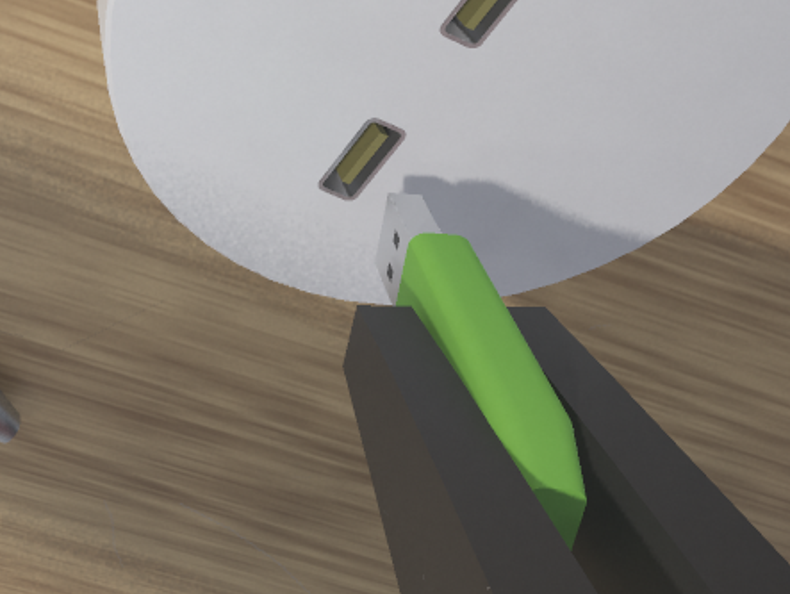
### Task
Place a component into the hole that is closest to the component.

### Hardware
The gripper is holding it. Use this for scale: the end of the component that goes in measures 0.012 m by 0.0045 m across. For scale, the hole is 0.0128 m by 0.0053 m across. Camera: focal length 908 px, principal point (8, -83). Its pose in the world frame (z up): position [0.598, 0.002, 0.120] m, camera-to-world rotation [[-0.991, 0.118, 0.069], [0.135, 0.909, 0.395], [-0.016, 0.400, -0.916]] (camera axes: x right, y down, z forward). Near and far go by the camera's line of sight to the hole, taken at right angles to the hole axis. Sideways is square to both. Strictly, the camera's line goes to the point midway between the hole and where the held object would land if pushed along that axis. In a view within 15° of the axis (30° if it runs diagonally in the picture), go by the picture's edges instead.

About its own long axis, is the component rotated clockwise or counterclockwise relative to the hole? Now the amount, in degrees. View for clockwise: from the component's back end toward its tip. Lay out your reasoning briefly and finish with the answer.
Across its tip, its midline runs from (380, 227) to (414, 230)
Matched to the hole, that would run from (383, 222) to (411, 235)
So it's rolled about 25° counterclockwise
=> 25° counterclockwise
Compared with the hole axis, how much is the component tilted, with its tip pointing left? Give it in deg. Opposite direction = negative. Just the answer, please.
-2
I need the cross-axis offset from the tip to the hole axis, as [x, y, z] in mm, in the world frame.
[2.4, -5.8, 0.0]
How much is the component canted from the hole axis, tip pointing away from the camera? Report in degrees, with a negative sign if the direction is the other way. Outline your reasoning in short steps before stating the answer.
If it were straight, the component would be seen about 46° from end-on
It's seen about 41° from end-on
Its back end leans 46 - 41 = 5° closer to the camera, so its tip points farther from the camera
=> 5
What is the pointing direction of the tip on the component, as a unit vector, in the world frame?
[-0.07, 0.07, -0.99]
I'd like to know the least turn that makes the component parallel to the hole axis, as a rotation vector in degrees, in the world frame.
[-4, -4, 0]
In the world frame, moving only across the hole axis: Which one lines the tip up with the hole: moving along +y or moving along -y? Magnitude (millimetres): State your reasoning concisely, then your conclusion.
Move right ≈ 0.0 mm, along [-0.92, -0.38, 0.00]
Move farther from the camera ≈ -6.3 mm, along [-0.38, 0.92, 0.00]
y: 0.0 × -0.38 + -6.3 × 0.92 = -5.8 mm
=> 5.8 mm -y
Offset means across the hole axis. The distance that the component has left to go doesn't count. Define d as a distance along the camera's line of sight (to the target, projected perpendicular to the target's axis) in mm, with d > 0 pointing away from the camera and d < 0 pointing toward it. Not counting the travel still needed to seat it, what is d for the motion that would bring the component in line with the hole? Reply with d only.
-6.3
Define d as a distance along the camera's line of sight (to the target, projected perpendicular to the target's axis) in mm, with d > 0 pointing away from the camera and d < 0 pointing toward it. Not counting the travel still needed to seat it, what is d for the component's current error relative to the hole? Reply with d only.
6.3
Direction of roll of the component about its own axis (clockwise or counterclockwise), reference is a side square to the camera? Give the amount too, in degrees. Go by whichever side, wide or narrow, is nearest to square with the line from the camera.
29° clockwise
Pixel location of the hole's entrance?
(361, 160)
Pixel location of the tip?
(397, 229)
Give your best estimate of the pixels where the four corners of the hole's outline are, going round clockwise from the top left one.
(371, 120), (403, 134), (351, 198), (320, 185)
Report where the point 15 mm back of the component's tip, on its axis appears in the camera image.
(435, 310)
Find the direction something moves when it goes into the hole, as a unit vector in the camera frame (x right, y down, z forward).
[0.02, -0.40, 0.92]
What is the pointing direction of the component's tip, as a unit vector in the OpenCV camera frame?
[0.09, -0.34, 0.94]
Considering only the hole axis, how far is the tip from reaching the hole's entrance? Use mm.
7.8 mm
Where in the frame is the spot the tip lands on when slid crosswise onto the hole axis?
(380, 197)
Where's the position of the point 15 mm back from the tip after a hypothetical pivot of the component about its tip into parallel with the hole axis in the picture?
(443, 316)
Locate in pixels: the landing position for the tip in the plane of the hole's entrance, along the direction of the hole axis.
(377, 190)
